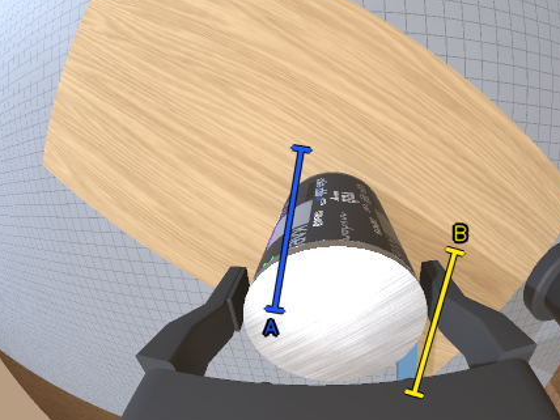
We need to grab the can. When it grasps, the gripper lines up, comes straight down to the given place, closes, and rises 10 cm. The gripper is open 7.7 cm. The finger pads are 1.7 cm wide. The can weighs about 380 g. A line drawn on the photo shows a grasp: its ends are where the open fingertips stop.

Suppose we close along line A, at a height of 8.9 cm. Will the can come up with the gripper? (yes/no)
no
